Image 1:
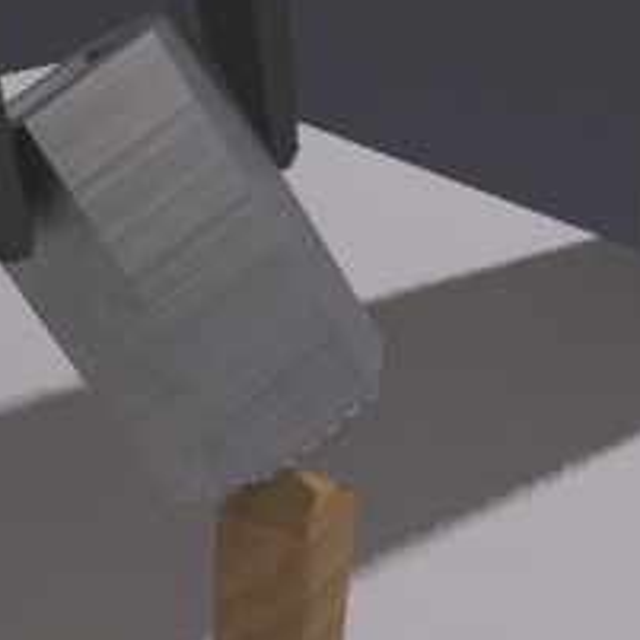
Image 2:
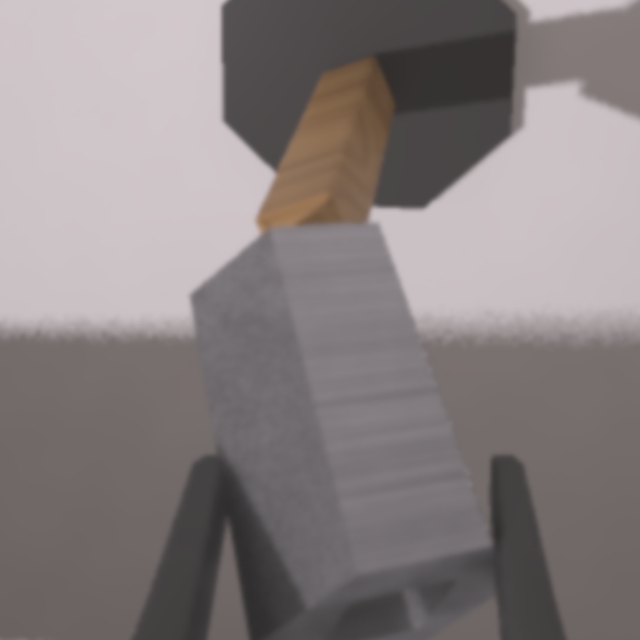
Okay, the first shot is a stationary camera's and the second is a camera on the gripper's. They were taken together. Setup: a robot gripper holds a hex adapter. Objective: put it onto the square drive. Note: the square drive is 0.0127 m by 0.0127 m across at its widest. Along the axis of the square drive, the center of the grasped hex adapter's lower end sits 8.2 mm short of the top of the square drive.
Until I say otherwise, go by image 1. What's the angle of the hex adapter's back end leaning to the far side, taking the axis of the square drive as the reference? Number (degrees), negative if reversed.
6

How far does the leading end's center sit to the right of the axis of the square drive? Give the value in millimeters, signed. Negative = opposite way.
-1.3

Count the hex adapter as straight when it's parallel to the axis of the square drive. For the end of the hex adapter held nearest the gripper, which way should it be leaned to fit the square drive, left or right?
right

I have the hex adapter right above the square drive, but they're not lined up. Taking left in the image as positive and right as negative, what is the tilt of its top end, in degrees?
35°

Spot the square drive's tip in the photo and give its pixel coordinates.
(287, 488)

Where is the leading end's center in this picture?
(279, 421)

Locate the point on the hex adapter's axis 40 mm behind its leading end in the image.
(74, 111)

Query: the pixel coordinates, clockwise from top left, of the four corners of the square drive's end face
(226, 495), (268, 458), (347, 481), (307, 520)

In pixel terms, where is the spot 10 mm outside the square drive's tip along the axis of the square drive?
(291, 411)

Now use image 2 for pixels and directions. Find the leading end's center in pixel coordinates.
(298, 284)

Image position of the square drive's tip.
(305, 247)

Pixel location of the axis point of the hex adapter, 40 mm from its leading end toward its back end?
(378, 584)

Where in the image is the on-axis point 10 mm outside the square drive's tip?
(293, 281)

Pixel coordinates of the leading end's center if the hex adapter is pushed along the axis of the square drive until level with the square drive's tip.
(308, 256)

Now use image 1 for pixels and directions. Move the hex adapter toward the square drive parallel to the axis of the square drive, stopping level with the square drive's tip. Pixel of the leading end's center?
(276, 484)

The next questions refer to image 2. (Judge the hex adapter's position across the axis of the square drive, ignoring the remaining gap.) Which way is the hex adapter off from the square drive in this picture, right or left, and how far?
Right, 0.9 mm

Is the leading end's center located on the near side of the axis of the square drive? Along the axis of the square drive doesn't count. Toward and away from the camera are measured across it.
No
